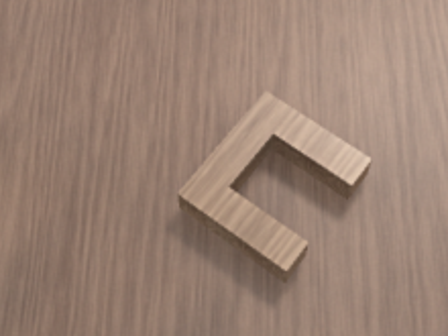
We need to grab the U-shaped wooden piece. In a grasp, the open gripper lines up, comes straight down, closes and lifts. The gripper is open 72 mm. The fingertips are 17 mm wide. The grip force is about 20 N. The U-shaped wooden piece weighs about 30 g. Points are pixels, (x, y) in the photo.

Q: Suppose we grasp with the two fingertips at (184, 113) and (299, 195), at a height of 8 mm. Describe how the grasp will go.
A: It's held firmly, and lifts cleanly.
